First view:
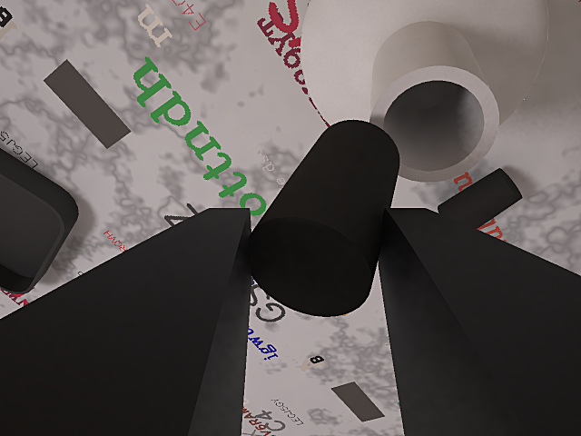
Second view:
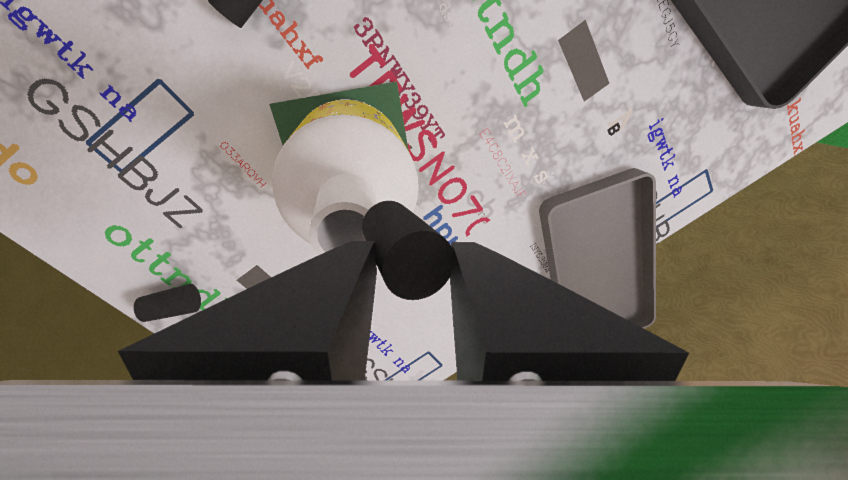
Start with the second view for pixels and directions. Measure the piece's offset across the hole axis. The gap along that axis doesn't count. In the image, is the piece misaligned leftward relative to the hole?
No
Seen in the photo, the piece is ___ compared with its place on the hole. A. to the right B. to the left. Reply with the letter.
A
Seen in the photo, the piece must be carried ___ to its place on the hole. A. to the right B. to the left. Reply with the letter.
B
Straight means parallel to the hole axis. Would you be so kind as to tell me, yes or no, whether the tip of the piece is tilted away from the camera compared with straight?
Yes
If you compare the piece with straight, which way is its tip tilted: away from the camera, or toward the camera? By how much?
Away from the camera, 3 degrees
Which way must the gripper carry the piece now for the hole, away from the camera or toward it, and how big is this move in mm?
Away from the camera, 6.1 mm.
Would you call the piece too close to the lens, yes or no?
Yes
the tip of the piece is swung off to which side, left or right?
left
